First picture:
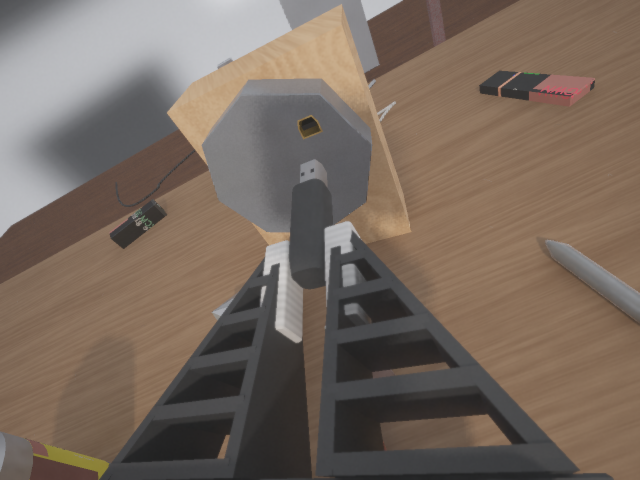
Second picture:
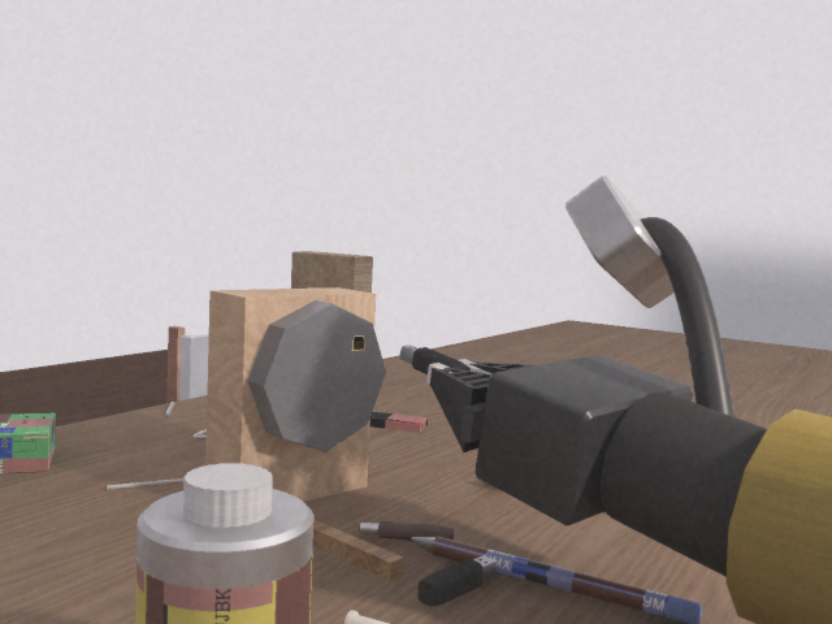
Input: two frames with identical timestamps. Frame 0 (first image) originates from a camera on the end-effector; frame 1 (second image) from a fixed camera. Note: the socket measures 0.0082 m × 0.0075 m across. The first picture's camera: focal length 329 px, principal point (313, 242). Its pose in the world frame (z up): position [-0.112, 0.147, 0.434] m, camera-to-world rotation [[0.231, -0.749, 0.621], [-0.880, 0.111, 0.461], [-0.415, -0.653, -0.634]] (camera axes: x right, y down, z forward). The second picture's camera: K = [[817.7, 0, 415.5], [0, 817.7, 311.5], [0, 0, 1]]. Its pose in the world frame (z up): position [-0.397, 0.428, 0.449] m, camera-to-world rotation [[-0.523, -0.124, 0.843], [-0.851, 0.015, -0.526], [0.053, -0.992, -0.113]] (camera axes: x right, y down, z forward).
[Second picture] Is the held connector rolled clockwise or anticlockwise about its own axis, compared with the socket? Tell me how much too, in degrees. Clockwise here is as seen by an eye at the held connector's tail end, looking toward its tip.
1.6° anticlockwise
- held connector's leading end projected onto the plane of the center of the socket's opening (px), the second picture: (364, 342)
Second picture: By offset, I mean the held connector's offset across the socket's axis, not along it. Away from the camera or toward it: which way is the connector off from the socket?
away
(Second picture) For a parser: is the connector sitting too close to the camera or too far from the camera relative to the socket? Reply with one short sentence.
It is too far from the camera.
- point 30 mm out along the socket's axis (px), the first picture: (303, 165)
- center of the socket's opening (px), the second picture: (358, 343)
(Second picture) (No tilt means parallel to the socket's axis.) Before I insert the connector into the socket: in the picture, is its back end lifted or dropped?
Dropped
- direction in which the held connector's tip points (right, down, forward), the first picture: [0.00, -0.79, 0.61]
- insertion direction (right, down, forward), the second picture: [-0.67, -0.12, 0.73]
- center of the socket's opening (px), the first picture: (308, 126)
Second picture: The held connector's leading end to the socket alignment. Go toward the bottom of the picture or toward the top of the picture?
down
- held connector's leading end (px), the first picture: (312, 168)
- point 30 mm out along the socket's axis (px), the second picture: (392, 351)
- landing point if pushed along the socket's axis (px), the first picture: (317, 122)
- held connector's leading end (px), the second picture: (405, 351)
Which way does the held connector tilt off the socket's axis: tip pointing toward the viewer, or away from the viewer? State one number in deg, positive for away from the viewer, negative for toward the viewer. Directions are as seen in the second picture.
-2.1
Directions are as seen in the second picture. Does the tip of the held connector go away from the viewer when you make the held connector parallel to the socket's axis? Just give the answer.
yes
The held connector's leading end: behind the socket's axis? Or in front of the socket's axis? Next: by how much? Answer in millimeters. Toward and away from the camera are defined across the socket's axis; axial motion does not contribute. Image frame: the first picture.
2.5 mm in front
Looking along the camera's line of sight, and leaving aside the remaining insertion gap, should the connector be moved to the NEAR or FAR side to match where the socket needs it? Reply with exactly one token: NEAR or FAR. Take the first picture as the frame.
FAR
